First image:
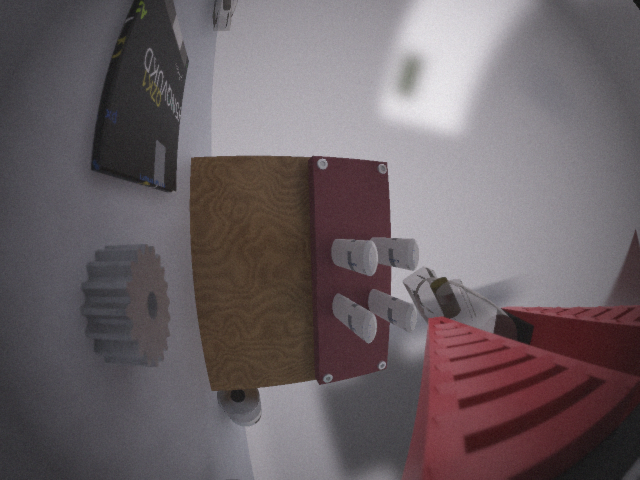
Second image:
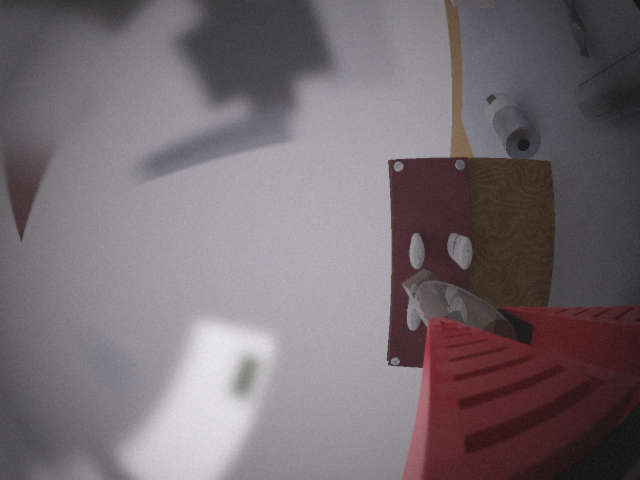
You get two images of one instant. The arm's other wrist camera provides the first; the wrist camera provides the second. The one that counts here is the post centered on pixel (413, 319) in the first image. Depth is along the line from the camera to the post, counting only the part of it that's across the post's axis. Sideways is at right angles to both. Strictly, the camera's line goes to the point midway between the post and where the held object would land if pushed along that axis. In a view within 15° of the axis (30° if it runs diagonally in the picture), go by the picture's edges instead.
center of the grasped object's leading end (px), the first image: (422, 291)
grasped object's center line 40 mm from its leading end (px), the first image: (466, 322)
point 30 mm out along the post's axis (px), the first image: (456, 339)
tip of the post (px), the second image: (417, 253)
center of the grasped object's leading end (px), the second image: (422, 294)
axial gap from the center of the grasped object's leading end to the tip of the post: 9 mm
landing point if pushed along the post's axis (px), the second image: (422, 288)
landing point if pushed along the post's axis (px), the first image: (410, 287)

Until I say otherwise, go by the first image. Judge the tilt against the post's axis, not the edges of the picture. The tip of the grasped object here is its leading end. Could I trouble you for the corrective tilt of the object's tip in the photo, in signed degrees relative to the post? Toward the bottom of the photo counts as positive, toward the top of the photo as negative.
+9°

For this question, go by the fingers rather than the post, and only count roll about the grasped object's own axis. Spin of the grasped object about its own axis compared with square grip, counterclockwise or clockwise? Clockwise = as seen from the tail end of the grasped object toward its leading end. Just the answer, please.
counterclockwise

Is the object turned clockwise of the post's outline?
No.

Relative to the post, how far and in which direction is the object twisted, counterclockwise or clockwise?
It's twisted 30° counterclockwise.

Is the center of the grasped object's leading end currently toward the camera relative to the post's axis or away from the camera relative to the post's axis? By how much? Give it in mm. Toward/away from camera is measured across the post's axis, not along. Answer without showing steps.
toward, 10 mm

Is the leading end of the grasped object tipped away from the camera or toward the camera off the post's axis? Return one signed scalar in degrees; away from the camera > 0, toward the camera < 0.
17

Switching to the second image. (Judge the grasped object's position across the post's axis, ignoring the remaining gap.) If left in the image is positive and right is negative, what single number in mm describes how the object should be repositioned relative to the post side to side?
+4 mm
